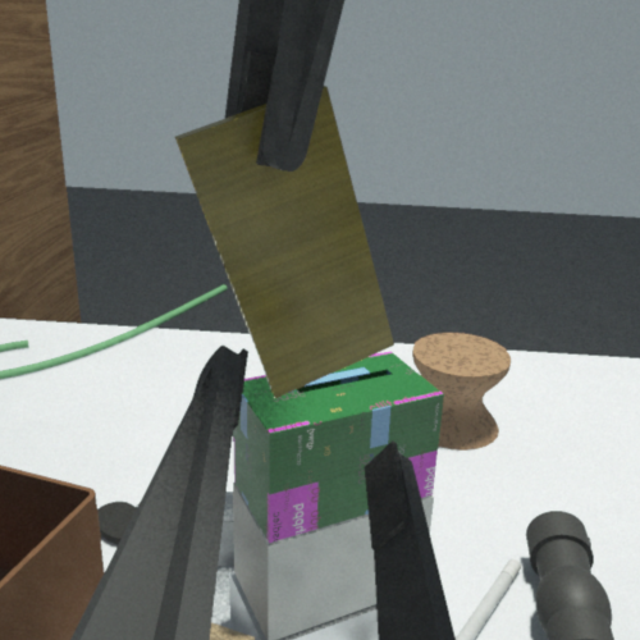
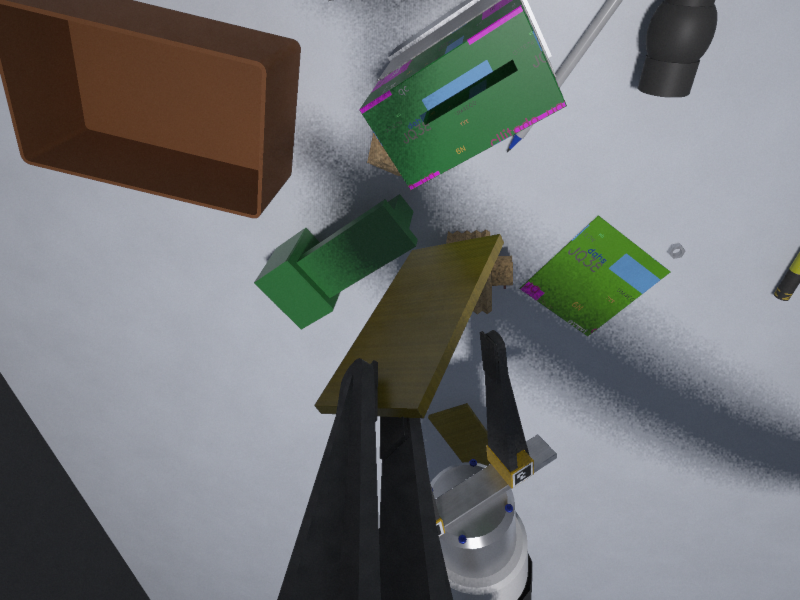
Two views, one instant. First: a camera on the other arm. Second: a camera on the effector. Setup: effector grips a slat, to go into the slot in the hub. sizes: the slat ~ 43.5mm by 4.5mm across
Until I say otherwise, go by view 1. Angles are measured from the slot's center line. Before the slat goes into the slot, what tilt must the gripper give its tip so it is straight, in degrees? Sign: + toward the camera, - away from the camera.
+9°

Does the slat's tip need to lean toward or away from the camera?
It needs to lean toward the camera.

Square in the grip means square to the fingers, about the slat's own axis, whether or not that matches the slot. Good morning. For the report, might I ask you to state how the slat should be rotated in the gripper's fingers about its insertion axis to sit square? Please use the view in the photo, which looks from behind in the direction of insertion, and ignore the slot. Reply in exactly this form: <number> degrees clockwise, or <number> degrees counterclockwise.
22 degrees counterclockwise

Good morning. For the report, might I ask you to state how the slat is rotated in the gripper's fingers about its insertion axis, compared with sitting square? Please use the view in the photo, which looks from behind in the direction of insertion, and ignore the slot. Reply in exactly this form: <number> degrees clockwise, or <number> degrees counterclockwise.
22 degrees clockwise

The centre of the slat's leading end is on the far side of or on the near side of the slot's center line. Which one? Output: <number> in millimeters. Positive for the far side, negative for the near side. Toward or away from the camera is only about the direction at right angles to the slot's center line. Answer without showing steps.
-53.8

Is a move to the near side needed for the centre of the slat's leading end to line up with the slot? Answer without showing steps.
no

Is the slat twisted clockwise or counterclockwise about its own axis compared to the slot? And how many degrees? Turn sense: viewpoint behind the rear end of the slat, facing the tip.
6° clockwise

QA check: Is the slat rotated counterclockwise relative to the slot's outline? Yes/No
No

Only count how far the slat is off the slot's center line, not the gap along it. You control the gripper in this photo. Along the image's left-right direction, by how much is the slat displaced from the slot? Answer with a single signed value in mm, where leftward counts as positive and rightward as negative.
+4.4 mm

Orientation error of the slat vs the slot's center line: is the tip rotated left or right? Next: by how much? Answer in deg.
16° right

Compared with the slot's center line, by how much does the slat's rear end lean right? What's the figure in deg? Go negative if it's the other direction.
-16
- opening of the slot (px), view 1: (345, 380)
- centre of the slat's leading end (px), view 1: (333, 368)
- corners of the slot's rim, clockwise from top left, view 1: (294, 387), (387, 369), (393, 374), (299, 393)
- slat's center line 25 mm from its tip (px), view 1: (313, 306)
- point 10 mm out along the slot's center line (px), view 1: (346, 359)
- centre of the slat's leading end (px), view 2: (455, 246)
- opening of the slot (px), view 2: (467, 93)
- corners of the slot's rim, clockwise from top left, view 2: (419, 115), (512, 59), (518, 70), (425, 125)
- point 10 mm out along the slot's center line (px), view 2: (466, 100)
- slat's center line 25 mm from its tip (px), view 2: (435, 284)
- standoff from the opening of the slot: 33.7 mm
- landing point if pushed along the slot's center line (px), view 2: (459, 211)
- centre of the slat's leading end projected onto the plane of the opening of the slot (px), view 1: (330, 453)

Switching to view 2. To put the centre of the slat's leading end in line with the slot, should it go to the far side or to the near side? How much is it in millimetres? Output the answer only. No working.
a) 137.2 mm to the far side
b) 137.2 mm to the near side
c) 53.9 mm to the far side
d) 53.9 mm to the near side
d

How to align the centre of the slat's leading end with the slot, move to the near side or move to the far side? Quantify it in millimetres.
53.9 mm to the near side
